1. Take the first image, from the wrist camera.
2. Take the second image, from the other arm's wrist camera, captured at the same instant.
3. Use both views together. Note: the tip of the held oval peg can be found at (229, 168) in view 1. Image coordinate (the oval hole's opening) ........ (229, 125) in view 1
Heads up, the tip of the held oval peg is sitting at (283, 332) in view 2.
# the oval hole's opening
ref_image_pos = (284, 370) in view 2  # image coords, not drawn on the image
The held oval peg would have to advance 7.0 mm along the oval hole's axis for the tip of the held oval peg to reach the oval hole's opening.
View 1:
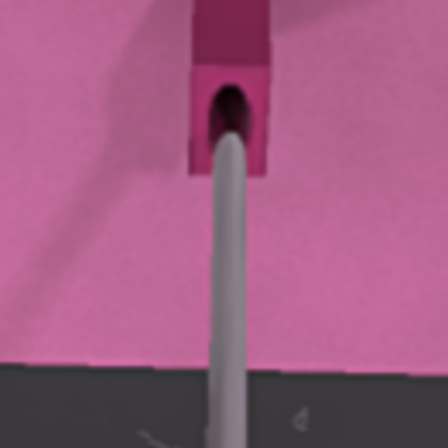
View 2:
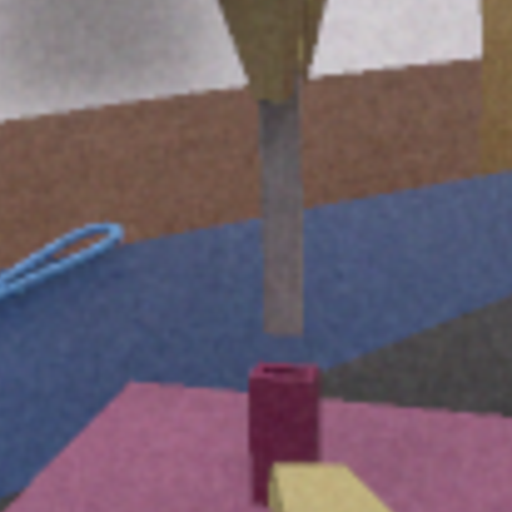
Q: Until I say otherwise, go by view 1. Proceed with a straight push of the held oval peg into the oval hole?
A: Yes. It's lined up and straight, so slide it straight in.
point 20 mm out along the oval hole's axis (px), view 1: (229, 259)
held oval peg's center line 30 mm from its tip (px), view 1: (227, 397)
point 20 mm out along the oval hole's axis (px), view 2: (283, 260)
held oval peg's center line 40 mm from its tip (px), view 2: (279, 104)
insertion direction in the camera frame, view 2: [0.06, 0.93, 0.37]
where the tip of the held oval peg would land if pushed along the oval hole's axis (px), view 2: (284, 370)
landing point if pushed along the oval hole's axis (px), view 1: (229, 124)
